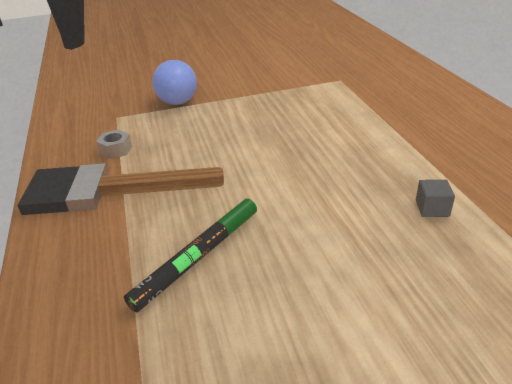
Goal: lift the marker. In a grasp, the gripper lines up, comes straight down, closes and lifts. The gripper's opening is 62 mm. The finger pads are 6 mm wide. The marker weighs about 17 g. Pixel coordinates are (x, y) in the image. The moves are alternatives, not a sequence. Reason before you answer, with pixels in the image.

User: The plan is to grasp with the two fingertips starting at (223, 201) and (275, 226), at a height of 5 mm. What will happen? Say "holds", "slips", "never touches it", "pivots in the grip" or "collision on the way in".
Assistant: Way in: clear.
The fingers overlap it by 11 mm from their tips.
Width at the pads: 15 mm
Once gripped, the pads press on it head-on.
Weight: about 17 g
Center of mass: (197, 249), 63 mm horizontally from the middle of where it's gripped
The pads can hold that.
Answer: holds

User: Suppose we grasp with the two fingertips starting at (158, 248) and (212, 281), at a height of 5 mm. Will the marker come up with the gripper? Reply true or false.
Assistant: Way in: clear.
The fingers overlap it by 11 mm from their tips.
Width at the pads: 15 mm
Once gripped, the pads press on it head-on.
Weight: about 17 g
Center of mass: (197, 249), 17 mm horizontally from the middle of where it's gripped
The pads can hold that.
Answer: true

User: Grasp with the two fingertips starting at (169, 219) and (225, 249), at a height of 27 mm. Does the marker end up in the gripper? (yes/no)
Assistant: Way in: clear.
Between the pads: nothing. They close 11 mm short of it.
Answer: no

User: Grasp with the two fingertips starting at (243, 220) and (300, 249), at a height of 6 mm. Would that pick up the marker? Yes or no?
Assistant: Way in: a finger hits the marker at (236, 211).
Answer: No

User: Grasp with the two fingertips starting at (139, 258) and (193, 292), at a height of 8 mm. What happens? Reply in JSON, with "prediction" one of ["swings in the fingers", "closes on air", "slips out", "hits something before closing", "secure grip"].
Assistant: Way in: clear.
The fingers overlap it by 8 mm from their tips.
Width at the pads: 15 mm
Once gripped, the pads press on it about 5° from head-on.
Weight: about 17 g
Center of mass: (197, 249), 35 mm horizontally from the middle of where it's gripped
The pads can hold that.
Answer: {"prediction": "secure grip"}
